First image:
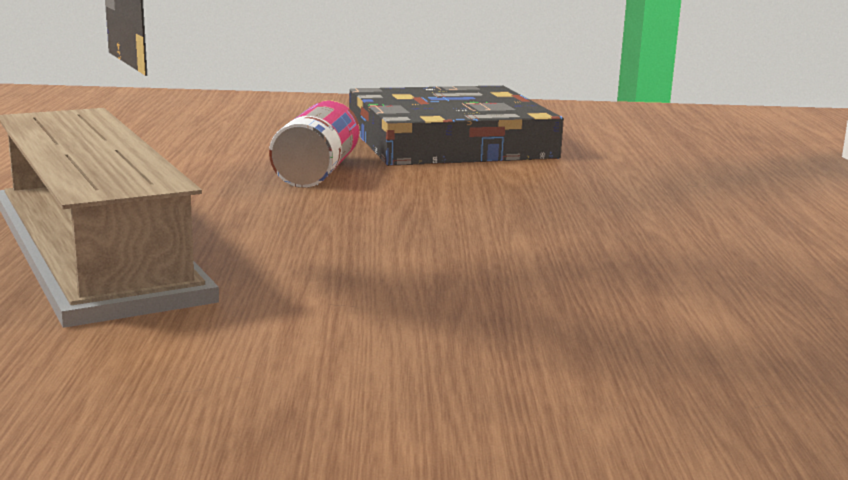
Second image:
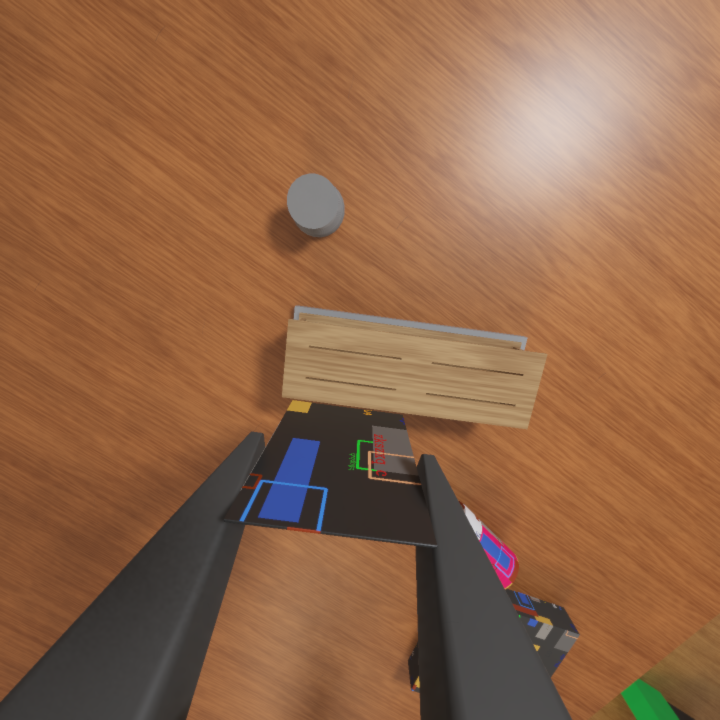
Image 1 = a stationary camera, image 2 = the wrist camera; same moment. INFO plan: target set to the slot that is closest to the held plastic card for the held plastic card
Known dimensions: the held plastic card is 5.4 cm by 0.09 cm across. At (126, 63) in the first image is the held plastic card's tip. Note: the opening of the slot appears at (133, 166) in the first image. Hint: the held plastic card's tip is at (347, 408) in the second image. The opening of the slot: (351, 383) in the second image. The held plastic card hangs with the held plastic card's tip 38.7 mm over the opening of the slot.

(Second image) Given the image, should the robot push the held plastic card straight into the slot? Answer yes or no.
Yes. It's lined up and straight, so guide it straight in.
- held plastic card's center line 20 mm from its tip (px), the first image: (123, 8)
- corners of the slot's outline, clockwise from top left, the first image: (114, 150), (118, 150), (153, 183), (149, 183)
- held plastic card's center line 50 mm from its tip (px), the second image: (340, 460)
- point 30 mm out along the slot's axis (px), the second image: (348, 401)
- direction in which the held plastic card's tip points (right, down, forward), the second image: [0.02, -0.24, 0.97]
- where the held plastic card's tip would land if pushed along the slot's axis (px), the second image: (350, 383)
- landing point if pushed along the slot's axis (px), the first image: (133, 166)
